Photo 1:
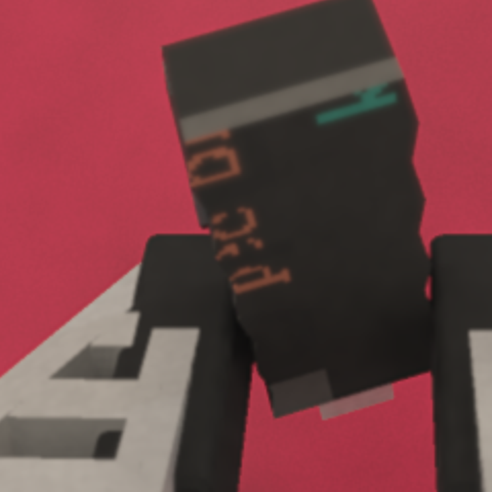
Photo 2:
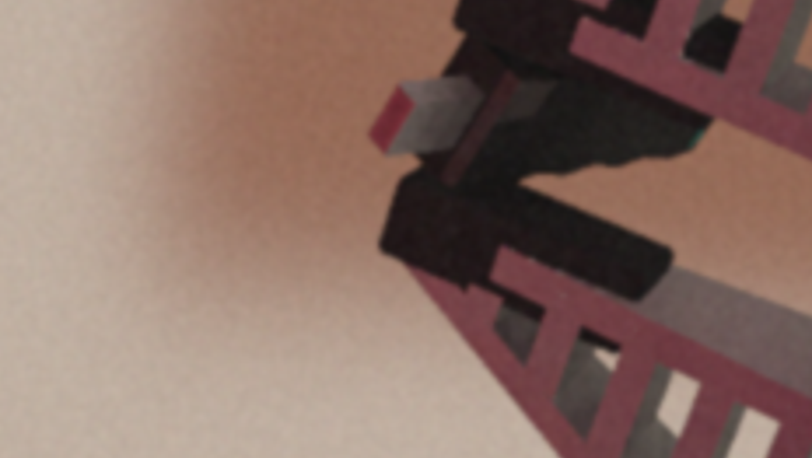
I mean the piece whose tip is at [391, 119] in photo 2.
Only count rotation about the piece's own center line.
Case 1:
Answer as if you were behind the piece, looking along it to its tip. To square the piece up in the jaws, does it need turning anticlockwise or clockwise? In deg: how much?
17 degrees clockwise

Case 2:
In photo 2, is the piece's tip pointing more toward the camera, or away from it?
toward

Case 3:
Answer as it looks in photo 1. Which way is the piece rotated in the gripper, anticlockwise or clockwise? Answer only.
anticlockwise

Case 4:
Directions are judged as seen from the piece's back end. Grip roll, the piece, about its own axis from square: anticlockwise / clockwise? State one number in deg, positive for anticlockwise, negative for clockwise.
17
